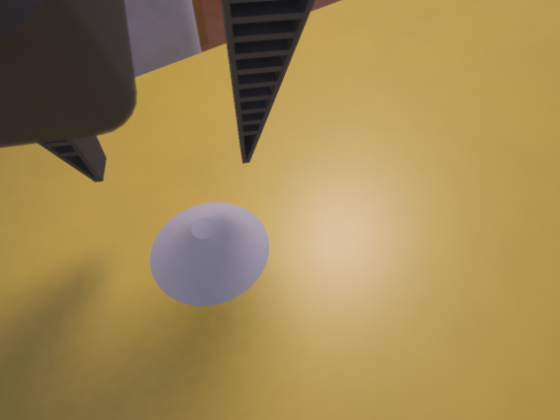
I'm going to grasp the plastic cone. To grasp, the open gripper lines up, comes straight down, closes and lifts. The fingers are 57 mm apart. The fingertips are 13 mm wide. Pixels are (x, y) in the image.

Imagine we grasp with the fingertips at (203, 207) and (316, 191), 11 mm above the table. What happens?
A finger hits the plastic cone on the way in.
